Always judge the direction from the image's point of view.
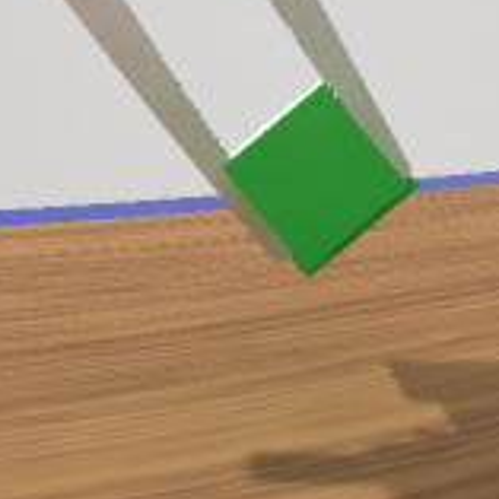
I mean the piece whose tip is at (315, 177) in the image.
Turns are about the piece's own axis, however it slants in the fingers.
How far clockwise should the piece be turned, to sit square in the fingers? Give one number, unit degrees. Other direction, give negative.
6

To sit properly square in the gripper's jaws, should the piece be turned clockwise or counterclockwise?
clockwise

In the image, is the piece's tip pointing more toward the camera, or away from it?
toward
